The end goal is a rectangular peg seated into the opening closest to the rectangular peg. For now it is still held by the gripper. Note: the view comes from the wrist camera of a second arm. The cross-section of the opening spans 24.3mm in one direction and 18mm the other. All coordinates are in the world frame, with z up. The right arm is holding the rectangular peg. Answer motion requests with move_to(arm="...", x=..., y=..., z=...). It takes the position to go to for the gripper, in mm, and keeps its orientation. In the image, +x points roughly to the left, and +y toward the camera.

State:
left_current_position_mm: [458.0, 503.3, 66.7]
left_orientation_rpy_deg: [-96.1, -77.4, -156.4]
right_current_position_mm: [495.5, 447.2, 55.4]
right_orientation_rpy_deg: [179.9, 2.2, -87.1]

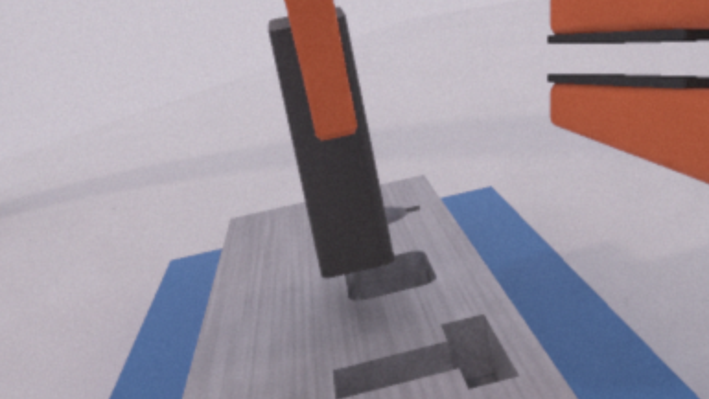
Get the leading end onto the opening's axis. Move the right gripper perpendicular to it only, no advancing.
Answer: move_to(arm="right", x=489.5, y=447.9, z=55.4)
